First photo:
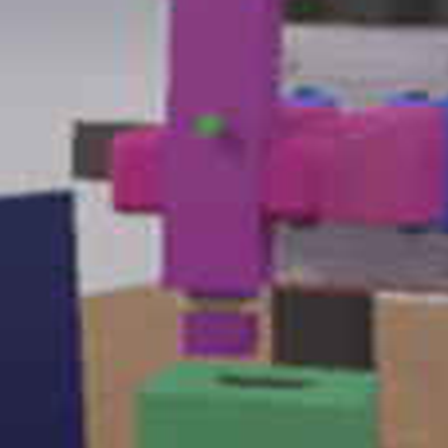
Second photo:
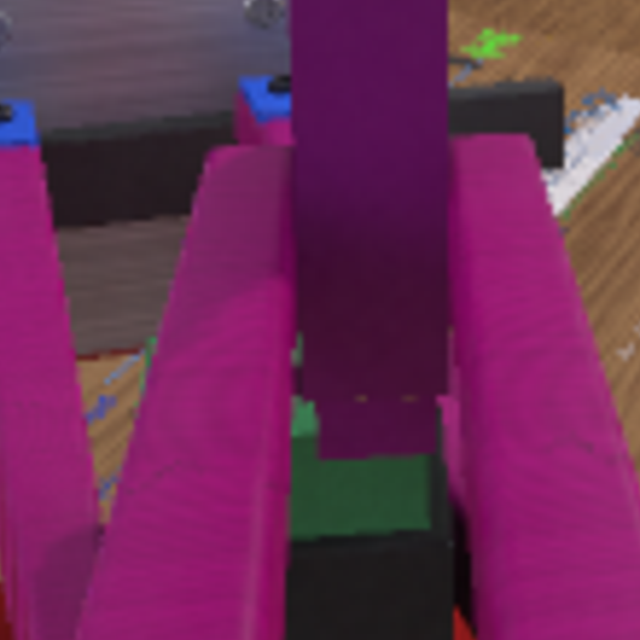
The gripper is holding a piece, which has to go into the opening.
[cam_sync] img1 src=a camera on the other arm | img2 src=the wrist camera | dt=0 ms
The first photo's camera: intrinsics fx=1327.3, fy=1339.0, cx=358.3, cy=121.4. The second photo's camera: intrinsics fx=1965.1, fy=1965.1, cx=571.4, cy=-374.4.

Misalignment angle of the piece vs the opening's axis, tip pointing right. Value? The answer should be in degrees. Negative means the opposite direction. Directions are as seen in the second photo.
-1
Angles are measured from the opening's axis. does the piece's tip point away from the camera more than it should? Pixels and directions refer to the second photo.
yes
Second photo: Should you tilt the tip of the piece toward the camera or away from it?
toward
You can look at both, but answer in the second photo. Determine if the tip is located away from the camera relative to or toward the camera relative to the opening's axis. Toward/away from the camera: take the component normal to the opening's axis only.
Toward
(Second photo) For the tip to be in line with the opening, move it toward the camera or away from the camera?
Away
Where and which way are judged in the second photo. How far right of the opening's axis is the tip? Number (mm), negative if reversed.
6
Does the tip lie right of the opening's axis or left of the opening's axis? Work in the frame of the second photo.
Right
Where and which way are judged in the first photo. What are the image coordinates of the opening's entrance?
[263, 382]
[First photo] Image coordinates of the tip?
[216, 355]
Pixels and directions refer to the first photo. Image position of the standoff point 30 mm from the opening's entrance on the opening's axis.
[275, 43]
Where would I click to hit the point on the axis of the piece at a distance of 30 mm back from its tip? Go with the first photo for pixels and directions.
[226, 42]
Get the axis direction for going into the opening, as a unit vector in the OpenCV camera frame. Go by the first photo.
[-0.04, 1.00, 0.03]
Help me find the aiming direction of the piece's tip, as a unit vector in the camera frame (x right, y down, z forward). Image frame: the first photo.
[-0.03, 1.00, -0.01]
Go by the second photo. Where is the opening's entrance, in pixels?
[282, 379]
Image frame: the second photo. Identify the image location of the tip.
[376, 447]
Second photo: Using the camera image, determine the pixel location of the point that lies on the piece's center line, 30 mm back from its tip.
[368, 24]
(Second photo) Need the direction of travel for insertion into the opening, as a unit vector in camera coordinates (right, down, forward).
[0.01, 0.98, 0.20]
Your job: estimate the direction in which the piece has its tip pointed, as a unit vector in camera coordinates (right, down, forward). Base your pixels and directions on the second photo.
[-0.01, 0.97, 0.24]
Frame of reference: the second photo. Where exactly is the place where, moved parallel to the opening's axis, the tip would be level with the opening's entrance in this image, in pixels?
[376, 450]
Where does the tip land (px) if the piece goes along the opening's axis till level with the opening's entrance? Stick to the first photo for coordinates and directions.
[216, 357]
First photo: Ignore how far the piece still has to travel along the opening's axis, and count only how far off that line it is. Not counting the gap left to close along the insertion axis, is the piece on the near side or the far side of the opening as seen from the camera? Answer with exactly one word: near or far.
far
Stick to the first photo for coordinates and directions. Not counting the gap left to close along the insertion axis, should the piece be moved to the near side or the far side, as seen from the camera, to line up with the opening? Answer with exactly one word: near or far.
near
